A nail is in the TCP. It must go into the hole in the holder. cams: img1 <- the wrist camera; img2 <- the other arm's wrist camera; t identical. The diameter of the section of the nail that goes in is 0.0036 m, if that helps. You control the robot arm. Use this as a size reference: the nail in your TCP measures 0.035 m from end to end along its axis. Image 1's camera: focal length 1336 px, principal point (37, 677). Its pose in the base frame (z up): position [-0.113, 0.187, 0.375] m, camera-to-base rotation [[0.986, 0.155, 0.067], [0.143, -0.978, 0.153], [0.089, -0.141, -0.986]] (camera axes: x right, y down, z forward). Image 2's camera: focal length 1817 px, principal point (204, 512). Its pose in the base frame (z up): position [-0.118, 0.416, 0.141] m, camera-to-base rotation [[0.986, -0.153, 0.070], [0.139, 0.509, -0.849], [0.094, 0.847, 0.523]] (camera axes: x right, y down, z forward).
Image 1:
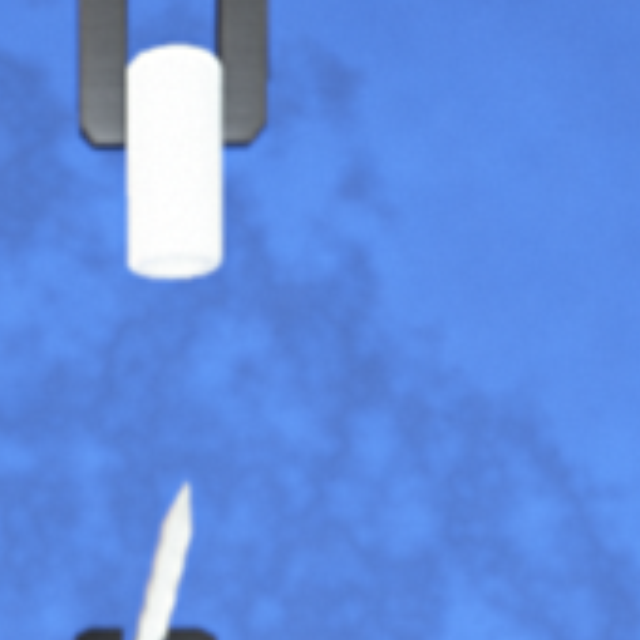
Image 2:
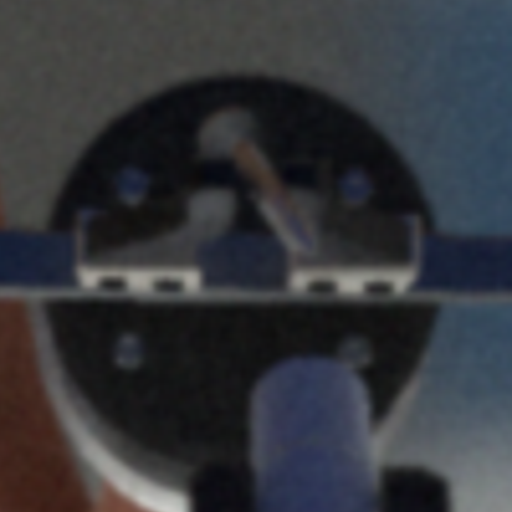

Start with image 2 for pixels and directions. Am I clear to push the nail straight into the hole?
No. Swing the nail's rear end 15.3 degrees right and 7.0 degrees towards the camera, pivoting on its tip. Shift the nail 1.2 mm left. Then push it straight in.
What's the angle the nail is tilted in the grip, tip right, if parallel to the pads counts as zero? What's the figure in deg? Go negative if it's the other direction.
+13.8
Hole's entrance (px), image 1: (175, 265)
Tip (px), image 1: (187, 484)
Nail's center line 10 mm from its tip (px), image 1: (167, 563)
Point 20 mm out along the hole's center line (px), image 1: (176, 431)
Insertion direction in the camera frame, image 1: [-0.01, -1.00, -0.02]
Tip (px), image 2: (312, 253)
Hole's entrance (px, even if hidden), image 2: (309, 401)
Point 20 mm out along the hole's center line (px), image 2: (303, 285)
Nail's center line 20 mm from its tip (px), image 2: (263, 184)
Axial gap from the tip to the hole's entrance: 26.5 mm
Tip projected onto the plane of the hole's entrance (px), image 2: (321, 403)
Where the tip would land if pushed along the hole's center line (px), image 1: (185, 264)
